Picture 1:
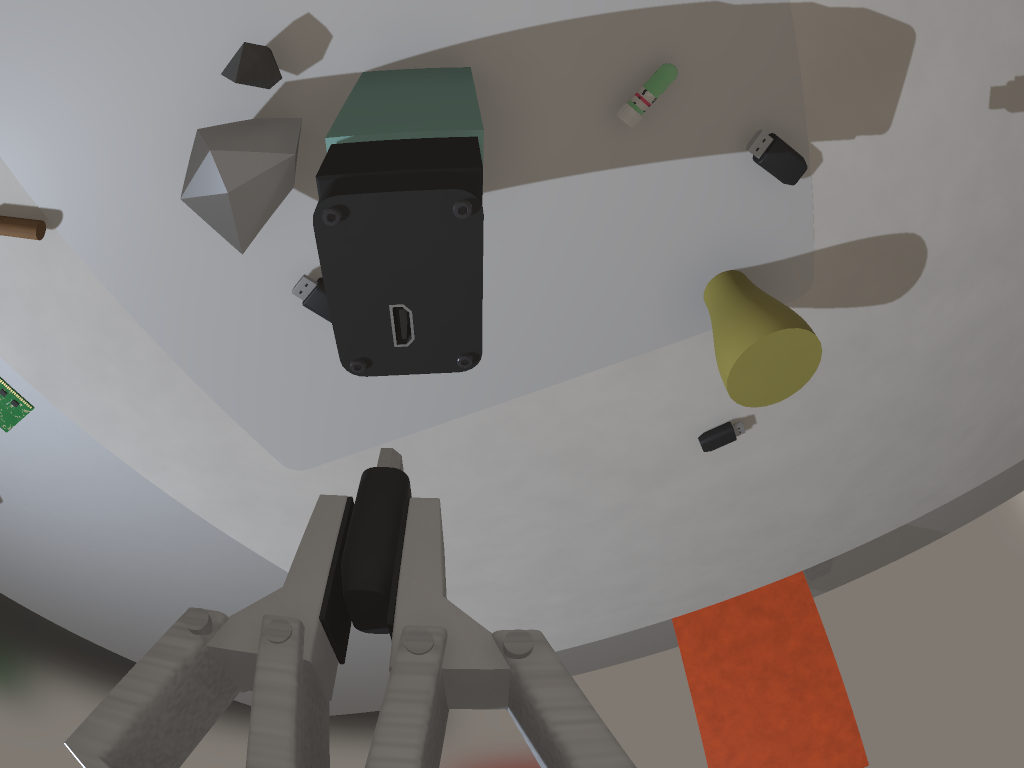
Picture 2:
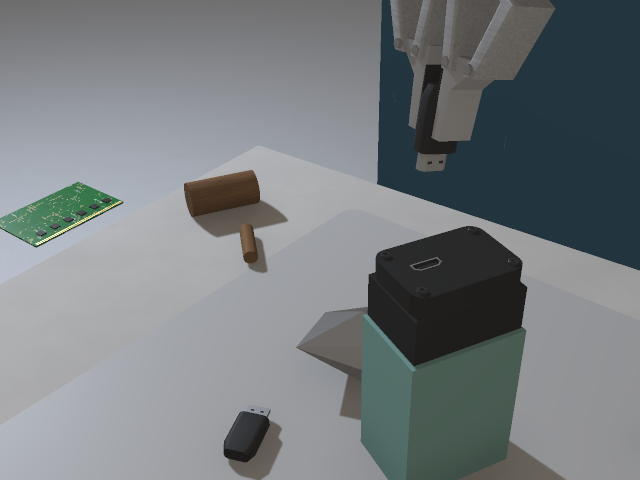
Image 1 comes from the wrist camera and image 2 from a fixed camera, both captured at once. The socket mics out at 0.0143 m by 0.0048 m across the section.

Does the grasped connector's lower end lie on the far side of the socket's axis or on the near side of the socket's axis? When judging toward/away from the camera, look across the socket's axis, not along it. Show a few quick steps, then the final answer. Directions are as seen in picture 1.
Picture 1: tip at x=394, y=470, socket at x=402, y=326
Picture 2: tip at x=431, y=169, socket at x=426, y=264
Let g be the gap along the axis, d the offset away from picture 1's camera, and s the offset to the right in picture 1
s ≈ -0.4 mm
In picture 1 it looks 33.1 mm out along the axis: 0.63 g + 0.78 d = 33.1
In picture 2 it looks 42.9 mm out along the axis: 0.83 g - 0.25 d - 0.5 s = 42.9
Solving: g = 51.7 mm, d = 0.7 mm
=> Far side
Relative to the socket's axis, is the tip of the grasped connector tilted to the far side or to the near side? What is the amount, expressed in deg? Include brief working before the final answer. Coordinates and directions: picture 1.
If it were straight, the grasped connector would be seen about 53° from end-on
It's seen about 44° from end-on
Its back end leans 53 - 44 = 9° to the near side, so its tip points to the far side
=> 9° to the far side
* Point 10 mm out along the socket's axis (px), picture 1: x=401, y=348
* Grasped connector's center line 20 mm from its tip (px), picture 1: x=382, y=536
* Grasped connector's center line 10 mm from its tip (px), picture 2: x=434, y=148
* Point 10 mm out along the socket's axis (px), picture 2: x=428, y=247
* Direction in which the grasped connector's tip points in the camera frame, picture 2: [-0.11, 0.91, 0.39]
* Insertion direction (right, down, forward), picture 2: [0.02, 0.85, 0.53]
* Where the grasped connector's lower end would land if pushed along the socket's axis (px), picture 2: x=424, y=264
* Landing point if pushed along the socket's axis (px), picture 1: x=401, y=328
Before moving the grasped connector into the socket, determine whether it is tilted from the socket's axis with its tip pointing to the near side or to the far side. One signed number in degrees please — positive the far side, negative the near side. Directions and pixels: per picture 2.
-10
